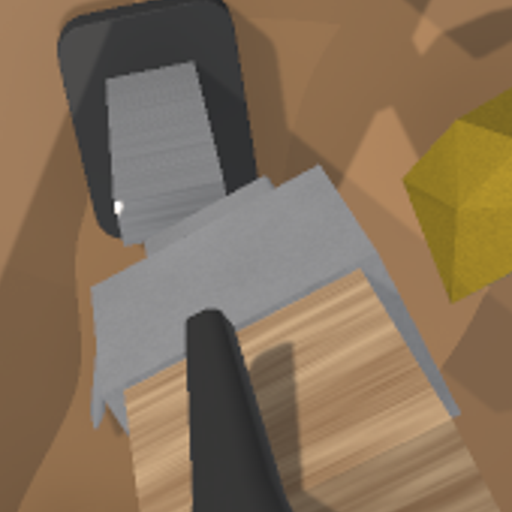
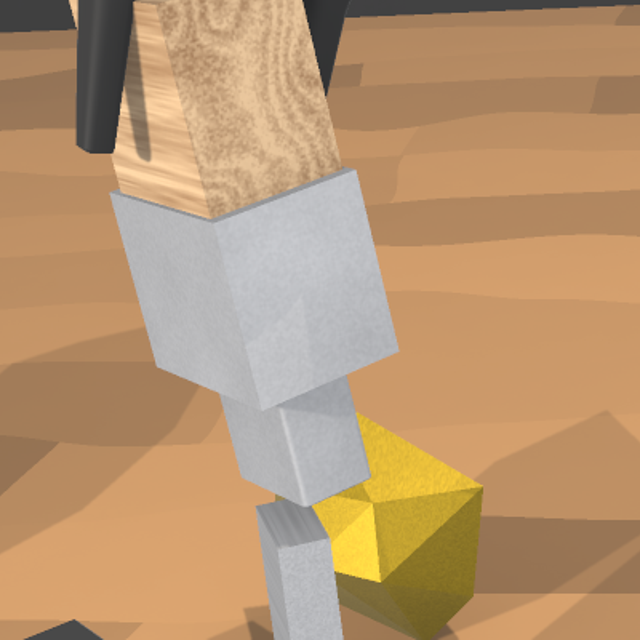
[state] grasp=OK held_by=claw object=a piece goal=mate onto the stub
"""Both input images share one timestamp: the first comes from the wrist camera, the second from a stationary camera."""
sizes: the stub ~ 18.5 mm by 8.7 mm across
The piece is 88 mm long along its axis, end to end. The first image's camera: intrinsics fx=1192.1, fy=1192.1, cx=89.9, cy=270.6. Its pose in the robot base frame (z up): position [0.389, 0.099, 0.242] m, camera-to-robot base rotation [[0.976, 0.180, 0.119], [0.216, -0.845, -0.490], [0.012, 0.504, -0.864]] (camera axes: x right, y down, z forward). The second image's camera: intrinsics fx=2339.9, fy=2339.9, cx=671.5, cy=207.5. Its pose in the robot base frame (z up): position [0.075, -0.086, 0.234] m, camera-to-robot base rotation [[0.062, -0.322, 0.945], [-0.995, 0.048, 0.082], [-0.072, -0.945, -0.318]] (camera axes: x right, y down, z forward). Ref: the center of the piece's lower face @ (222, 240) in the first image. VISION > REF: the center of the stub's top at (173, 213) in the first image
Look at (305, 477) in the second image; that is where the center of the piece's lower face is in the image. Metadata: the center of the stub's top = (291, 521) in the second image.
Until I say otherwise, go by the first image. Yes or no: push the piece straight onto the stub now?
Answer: No. Tilt the piece's rear end 3° to the left and 6° further from the camera, pivoting on its leading end. Twist it 18° clockwise, as seen from its rear end. Shift the piece 7.3 mm to the left and 4.5 mm nearer to the camera. Then guide it straight on.
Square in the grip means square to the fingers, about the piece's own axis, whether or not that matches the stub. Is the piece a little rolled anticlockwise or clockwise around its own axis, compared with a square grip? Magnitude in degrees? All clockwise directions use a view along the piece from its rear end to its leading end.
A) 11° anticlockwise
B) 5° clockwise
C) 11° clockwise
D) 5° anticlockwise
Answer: B
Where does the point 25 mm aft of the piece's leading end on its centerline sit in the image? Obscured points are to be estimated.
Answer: (246, 304)
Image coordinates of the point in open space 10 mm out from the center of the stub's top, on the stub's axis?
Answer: (177, 242)
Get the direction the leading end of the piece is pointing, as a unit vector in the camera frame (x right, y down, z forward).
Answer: [-0.04, -0.41, 0.91]
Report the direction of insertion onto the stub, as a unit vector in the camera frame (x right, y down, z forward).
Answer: [-0.01, -0.50, 0.86]
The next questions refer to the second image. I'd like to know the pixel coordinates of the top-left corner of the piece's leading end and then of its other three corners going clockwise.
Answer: (239, 478), (306, 448), (374, 477), (305, 509)
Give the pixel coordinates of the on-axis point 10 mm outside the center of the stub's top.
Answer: (284, 467)
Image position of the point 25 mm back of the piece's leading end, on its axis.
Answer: (271, 343)
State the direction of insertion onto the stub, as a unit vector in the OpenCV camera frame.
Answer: [0.07, 0.95, 0.32]
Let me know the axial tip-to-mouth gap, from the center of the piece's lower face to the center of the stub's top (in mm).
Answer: 4.0
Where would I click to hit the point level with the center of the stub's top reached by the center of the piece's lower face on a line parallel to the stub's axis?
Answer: (308, 499)
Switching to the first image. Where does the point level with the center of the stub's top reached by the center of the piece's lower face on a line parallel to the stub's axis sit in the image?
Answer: (219, 228)
